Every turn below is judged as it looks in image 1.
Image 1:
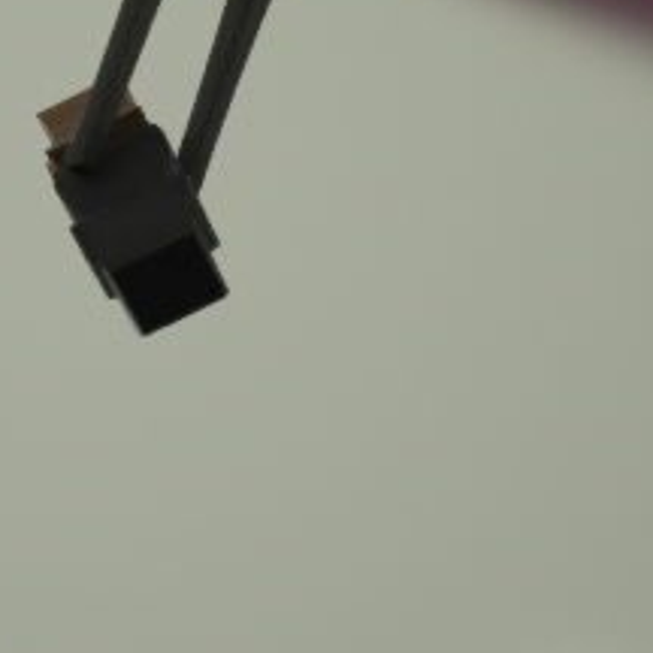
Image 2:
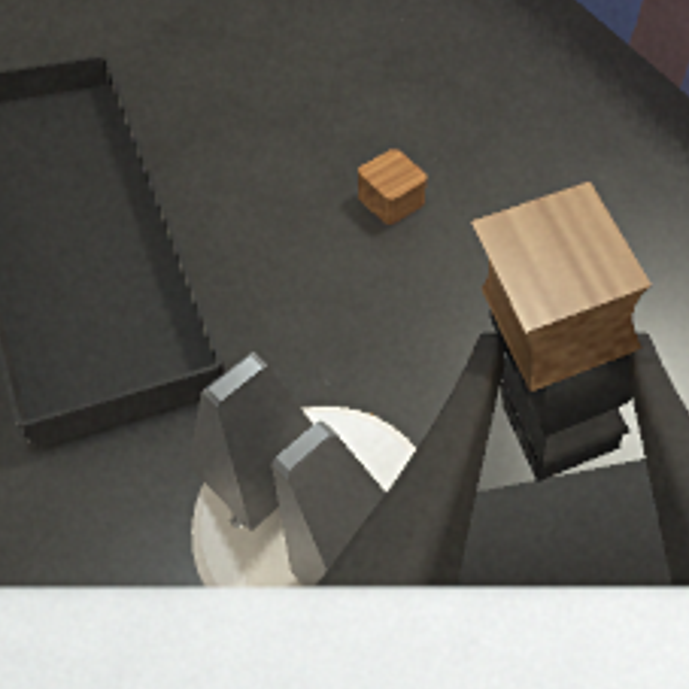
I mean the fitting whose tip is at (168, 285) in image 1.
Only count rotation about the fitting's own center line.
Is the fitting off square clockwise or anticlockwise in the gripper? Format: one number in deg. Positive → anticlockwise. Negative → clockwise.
-23.8
